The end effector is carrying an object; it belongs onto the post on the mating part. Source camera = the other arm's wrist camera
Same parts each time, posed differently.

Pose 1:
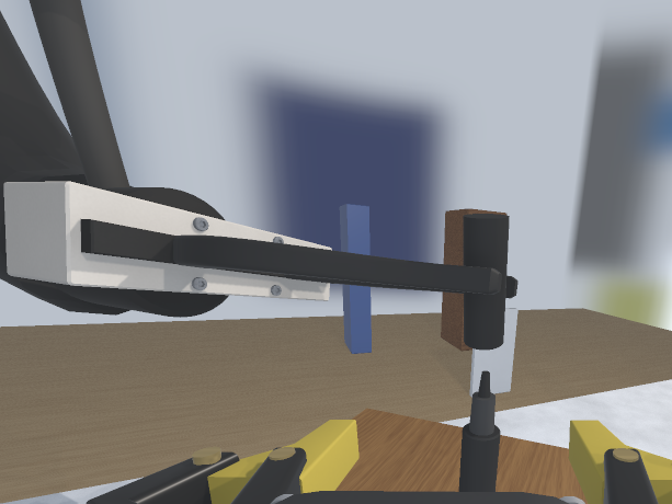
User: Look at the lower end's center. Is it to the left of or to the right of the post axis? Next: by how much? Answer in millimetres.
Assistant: 1.5 mm left
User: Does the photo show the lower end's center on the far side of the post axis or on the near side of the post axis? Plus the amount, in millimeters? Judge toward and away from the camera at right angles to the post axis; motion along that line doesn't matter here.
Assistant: 0.7 mm to the far side
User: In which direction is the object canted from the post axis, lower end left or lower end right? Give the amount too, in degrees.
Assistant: 3 degrees right
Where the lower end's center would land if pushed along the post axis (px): (481, 371)

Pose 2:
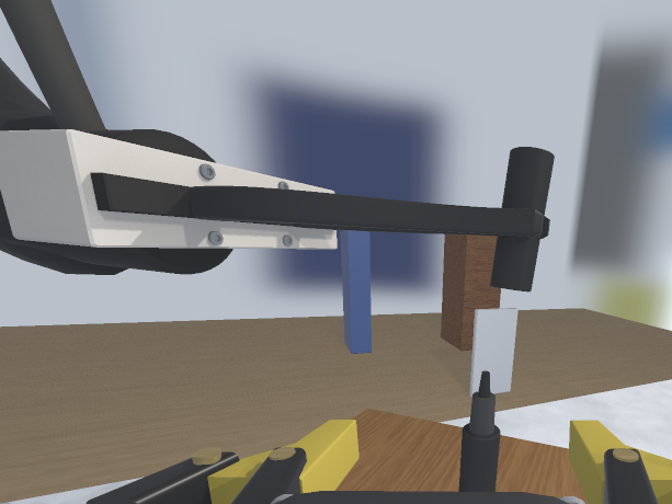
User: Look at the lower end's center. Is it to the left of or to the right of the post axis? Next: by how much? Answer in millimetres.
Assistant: 6.2 mm right
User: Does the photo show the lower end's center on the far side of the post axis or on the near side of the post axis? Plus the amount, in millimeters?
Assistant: 0.6 mm to the far side
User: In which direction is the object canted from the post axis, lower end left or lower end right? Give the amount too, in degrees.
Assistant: 4 degrees left
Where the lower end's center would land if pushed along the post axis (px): (502, 373)

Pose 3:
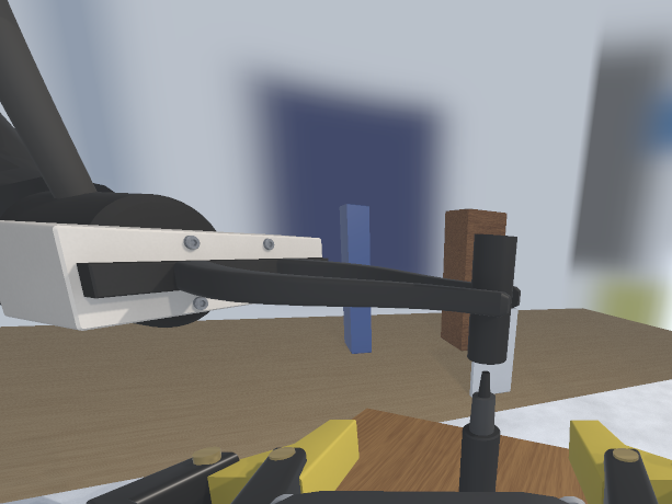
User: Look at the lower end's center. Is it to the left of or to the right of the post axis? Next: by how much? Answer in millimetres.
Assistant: 0.0 mm
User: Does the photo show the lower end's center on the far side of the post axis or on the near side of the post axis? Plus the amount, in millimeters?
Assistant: 0.0 mm
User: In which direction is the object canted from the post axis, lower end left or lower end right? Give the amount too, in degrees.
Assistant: 0 degrees
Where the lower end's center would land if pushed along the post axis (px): (485, 372)

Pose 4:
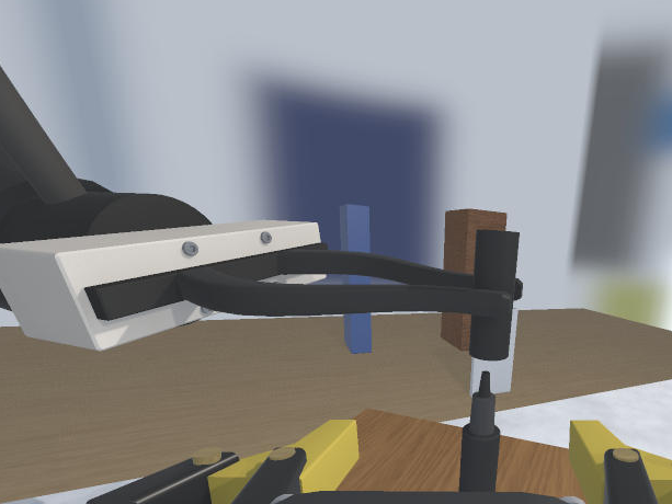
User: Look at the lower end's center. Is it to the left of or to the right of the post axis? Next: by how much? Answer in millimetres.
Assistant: 0.5 mm right
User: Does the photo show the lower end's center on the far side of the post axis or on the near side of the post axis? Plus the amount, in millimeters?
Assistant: 0.1 mm to the far side
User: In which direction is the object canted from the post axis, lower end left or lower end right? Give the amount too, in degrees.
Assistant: 0 degrees
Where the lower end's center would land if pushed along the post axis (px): (487, 372)

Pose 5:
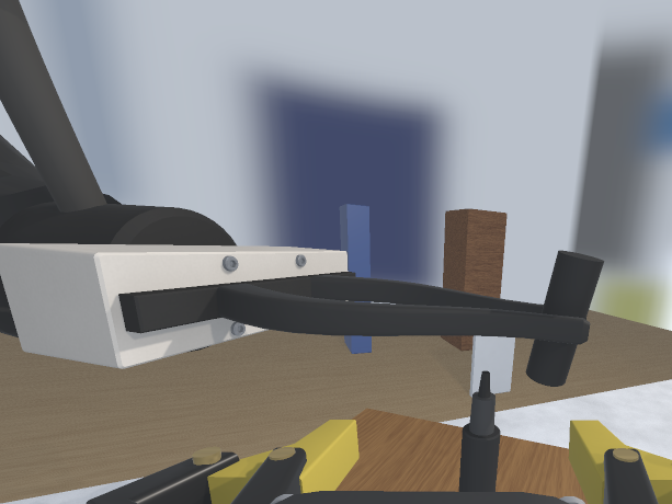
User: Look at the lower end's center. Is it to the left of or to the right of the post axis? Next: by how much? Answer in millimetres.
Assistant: 21.0 mm right
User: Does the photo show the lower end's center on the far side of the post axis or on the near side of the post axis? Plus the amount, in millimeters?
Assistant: 2.0 mm to the near side
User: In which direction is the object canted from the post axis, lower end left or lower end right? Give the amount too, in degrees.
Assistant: 8 degrees left
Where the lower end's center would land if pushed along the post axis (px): (544, 380)

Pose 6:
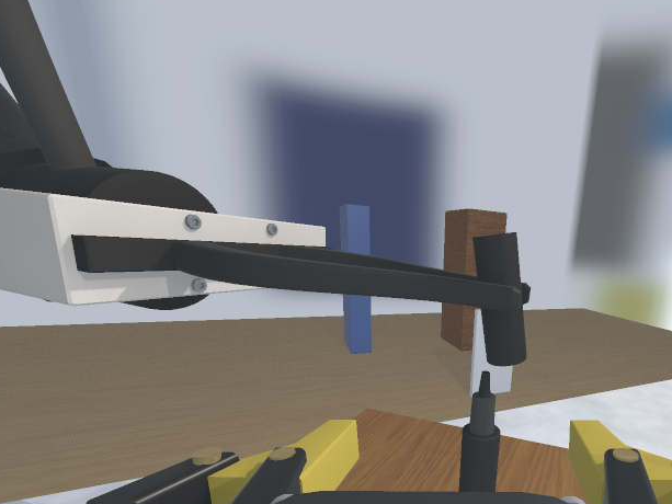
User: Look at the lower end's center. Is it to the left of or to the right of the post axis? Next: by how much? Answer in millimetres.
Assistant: 7.0 mm right
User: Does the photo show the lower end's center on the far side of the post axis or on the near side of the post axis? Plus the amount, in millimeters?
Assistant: 1.6 mm to the near side
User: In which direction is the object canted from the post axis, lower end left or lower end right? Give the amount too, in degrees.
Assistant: 10 degrees right
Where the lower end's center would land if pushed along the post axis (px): (505, 375)

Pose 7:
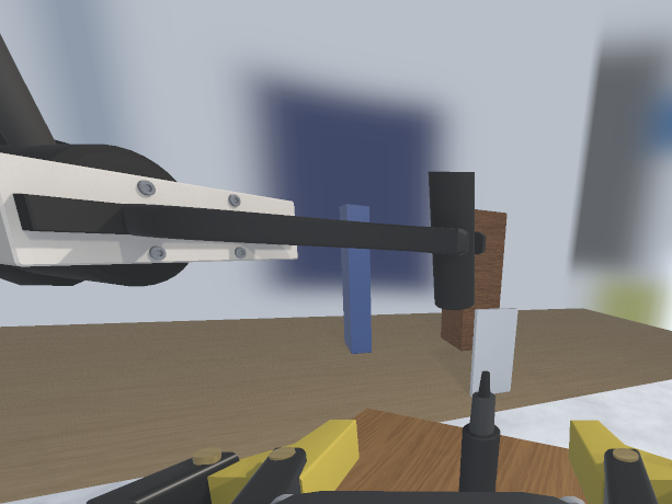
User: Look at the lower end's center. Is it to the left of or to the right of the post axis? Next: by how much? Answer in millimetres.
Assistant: 12.5 mm left
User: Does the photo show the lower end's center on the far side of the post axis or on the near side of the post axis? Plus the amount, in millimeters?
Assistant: 4.7 mm to the far side
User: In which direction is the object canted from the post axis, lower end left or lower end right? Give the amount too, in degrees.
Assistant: 3 degrees right
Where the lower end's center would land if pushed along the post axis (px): (451, 365)

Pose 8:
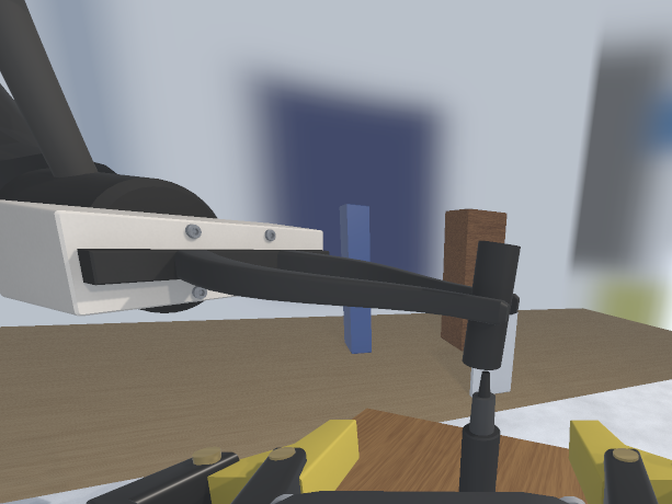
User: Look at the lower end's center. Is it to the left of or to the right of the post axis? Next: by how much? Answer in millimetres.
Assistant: 1.8 mm left
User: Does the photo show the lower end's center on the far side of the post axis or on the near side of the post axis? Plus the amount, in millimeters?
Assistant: 0.3 mm to the far side
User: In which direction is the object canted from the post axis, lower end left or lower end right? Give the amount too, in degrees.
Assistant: 4 degrees left
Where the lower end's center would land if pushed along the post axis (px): (480, 371)
